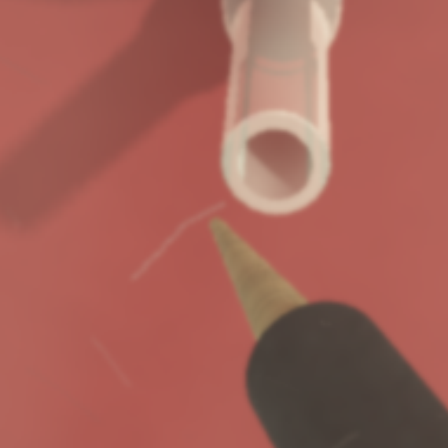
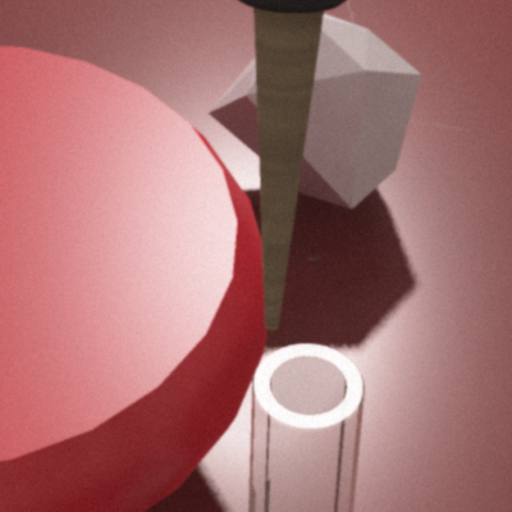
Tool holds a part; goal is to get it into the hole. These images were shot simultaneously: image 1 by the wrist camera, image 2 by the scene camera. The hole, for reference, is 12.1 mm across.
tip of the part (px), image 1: (216, 224)
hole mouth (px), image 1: (275, 165)
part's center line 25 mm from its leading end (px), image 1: (259, 287)
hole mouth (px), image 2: (308, 385)
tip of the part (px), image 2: (271, 326)
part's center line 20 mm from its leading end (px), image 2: (278, 199)
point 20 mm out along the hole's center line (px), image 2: (313, 296)
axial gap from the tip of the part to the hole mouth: 19.6 mm
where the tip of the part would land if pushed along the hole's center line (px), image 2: (268, 413)
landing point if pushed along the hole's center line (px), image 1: (223, 158)

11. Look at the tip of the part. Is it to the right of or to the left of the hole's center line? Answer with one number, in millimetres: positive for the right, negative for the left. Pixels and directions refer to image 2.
-5.9

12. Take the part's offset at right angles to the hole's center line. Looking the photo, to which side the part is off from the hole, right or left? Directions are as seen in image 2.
Left

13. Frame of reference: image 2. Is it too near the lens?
Yes

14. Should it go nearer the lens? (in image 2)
No

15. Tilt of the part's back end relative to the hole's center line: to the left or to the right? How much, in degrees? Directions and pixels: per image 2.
0.5 degrees right

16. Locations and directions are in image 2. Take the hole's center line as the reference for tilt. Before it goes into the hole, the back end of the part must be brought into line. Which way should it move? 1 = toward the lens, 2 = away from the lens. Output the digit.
1

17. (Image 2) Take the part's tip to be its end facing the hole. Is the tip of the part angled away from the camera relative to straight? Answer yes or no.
no
